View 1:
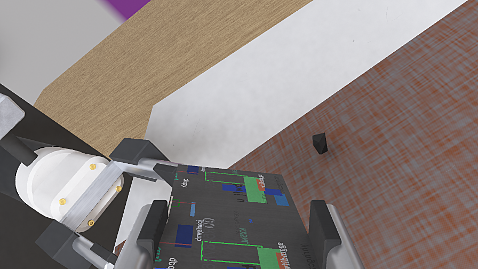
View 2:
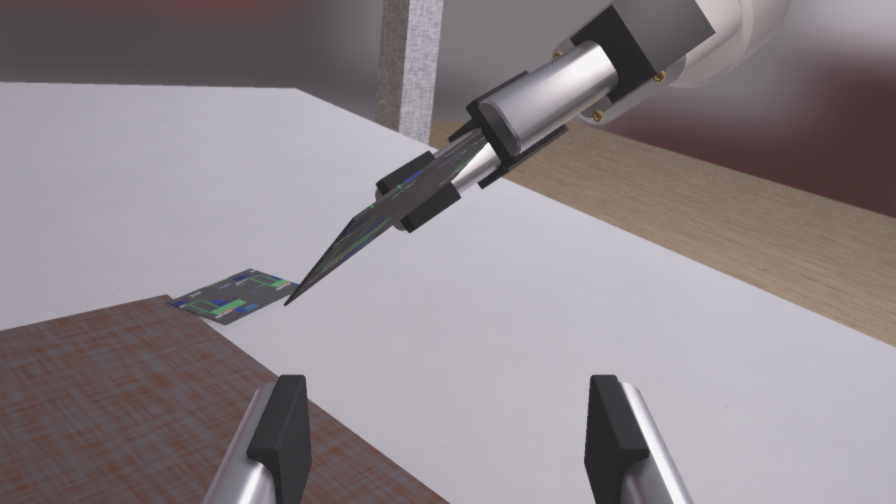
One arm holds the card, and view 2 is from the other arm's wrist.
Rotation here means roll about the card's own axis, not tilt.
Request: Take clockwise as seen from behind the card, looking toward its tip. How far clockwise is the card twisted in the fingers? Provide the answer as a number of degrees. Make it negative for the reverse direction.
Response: +8

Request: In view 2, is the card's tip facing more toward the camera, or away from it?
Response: toward

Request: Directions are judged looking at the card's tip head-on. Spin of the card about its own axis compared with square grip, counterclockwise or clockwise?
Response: counterclockwise

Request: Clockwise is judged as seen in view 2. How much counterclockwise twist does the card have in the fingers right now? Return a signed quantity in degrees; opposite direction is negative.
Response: +8

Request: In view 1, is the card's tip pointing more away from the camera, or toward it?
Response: away

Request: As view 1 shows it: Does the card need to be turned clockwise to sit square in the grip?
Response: no
